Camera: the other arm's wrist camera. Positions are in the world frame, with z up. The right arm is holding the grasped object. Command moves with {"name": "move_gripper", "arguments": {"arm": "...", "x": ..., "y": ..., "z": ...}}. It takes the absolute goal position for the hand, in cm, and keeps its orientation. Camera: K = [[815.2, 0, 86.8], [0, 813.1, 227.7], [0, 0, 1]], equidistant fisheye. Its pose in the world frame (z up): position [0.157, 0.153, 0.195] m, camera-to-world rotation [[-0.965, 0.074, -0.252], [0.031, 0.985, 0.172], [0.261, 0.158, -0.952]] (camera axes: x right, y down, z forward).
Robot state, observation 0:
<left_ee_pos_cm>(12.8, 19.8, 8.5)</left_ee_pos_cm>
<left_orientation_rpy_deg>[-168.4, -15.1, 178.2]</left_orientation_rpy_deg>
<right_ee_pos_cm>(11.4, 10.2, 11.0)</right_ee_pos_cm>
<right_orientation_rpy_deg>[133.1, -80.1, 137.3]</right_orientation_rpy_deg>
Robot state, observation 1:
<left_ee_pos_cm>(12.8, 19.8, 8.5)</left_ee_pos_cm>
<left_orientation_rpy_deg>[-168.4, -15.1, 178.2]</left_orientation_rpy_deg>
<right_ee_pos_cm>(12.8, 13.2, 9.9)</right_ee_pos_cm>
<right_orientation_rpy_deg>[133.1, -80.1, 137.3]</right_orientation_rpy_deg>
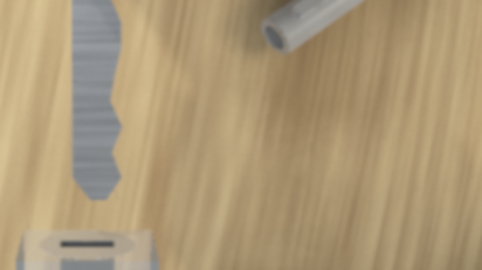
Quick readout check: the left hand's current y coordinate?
19.8 cm
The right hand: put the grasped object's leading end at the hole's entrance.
{"name": "move_gripper", "arguments": {"arm": "right", "x": 12.9, "y": 13.8, "z": 9.8}}
